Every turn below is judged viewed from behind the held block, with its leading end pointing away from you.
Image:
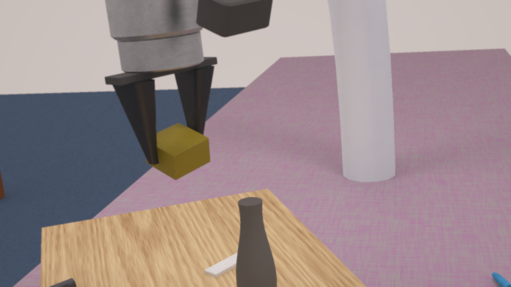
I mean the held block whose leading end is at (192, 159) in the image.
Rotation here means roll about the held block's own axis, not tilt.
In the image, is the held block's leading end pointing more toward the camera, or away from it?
Toward

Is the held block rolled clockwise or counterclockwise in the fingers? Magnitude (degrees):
9° clockwise

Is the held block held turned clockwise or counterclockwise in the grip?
Clockwise
